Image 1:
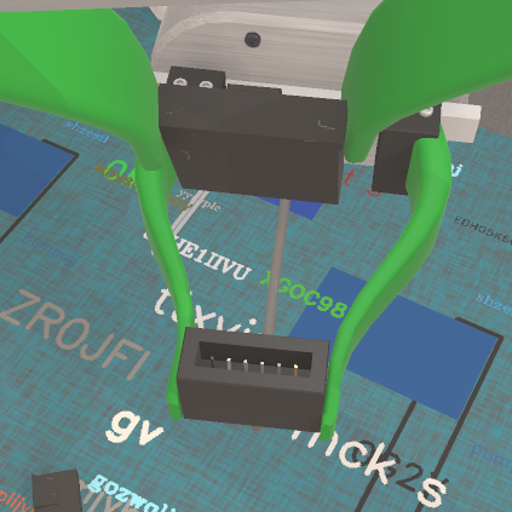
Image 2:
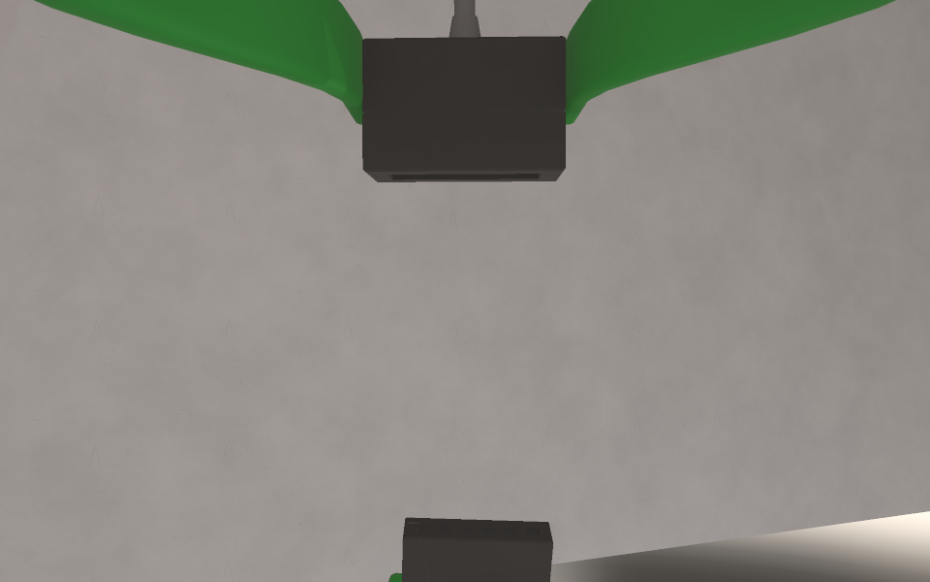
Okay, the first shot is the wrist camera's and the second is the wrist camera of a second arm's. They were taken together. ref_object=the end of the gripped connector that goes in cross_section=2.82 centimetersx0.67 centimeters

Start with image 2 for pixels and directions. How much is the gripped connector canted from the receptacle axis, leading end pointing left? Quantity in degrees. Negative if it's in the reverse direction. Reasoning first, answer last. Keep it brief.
Leading end at [477, 529]
10 mm back along its center line: [475, 573]
If it were straight, that would be at [477, 580]
The difference has a component of 2.3 px left
At about 5.17 px/mm, that's 2.3 / 5.17 = 0.4 mm
Its tail end leans asin(0.4 / 10) = 2° that way, so its leading end points right
So: -2
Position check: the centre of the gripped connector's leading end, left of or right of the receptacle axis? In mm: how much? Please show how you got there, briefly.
Leading end at [477, 529], receptacle at [465, 176]
Gap along the axis ≈ 67.2 mm
Pushed straight in, it lands at [477, 176]
Its miss has a component of 12.7 px right
Scale that way ≈ 5.26 px/mm
Offset = 12.7 / 5.26 = 2.4 mm
So: 2.4 mm right
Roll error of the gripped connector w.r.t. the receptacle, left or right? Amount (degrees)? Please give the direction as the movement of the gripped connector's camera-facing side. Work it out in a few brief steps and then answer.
Across its leading end, its midline runs from [404, 526] to [551, 531]
Matched to the receptacle, that would run from [404, 524] to [551, 533]
So it's rolled about 3° right
So: 3° right
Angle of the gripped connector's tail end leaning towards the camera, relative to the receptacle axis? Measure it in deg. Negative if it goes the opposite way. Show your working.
If it were straight, the gripped connector would be seen about 110° from end-on
It's seen about 124° from end-on
Its tail end leans 124 - 110 = 14° away from the camera, so its leading end points towards the camera
So: -14
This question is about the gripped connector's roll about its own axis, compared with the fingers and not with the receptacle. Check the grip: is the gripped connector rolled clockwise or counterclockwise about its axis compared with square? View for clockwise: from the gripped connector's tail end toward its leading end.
clockwise
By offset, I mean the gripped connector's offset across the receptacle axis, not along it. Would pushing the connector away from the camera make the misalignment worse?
No
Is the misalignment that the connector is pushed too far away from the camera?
No
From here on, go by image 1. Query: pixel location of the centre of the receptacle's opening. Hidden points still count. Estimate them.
[253, 359]
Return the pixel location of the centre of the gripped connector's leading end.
[262, 179]
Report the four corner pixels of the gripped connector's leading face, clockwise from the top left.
[188, 155], [343, 170], [338, 205], [182, 188]
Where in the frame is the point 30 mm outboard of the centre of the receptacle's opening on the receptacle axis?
[251, 294]
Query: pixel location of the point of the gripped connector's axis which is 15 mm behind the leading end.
[254, 139]
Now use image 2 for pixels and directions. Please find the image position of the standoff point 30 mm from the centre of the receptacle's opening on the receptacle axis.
[465, 334]
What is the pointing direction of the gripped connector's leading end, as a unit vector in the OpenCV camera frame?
[0.04, -0.96, -0.27]
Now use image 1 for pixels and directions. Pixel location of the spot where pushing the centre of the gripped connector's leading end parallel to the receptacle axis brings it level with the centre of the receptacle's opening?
[264, 357]
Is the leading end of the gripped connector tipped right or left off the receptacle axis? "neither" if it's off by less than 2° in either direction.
right
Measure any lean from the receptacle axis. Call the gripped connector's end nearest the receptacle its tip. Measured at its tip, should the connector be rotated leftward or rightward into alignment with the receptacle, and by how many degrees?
Leftward, 5°
